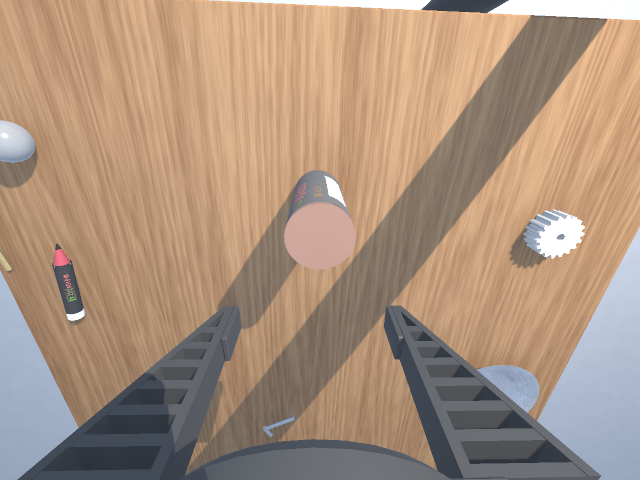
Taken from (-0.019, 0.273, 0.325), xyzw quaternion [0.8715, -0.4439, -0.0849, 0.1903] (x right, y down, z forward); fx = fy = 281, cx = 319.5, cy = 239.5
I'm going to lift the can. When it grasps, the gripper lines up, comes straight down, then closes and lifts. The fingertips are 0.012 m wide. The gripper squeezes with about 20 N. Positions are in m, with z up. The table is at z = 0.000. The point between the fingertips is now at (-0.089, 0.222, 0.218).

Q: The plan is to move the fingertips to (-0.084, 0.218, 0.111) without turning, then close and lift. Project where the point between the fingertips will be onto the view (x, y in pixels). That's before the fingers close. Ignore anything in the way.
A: (321, 228)

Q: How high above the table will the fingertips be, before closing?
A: 0.111 m

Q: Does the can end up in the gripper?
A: Yes

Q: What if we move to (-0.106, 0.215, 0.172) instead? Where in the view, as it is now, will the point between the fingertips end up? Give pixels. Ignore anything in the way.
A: (307, 292)

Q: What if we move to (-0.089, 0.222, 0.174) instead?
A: (313, 269)

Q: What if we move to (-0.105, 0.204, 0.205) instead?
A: (323, 333)

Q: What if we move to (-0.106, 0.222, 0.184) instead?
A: (296, 298)
